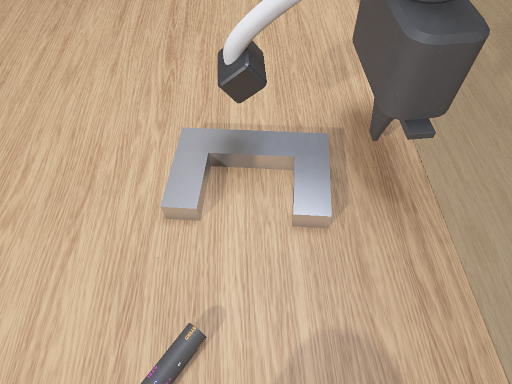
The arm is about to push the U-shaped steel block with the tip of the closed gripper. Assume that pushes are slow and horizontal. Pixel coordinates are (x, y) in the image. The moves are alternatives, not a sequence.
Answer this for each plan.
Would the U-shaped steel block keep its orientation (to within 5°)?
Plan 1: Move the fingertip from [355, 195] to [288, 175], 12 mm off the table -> Yes.
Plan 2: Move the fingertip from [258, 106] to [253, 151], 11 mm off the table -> Yes.
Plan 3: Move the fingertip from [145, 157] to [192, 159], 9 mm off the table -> Yes.
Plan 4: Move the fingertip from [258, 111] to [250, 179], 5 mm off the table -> Yes.
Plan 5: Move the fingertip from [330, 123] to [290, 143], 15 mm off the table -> No.
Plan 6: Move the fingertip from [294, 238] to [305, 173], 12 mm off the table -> No.
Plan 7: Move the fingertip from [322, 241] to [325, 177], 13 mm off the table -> No.
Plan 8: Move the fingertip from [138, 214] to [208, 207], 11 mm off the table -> No.
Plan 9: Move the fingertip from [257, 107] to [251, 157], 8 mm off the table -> Yes.
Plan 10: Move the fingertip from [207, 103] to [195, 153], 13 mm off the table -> No.
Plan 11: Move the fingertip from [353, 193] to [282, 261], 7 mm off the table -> No.
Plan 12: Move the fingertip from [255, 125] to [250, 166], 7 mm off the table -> Yes.
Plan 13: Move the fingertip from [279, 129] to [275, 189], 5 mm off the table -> No.
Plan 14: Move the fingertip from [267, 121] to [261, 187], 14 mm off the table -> No.
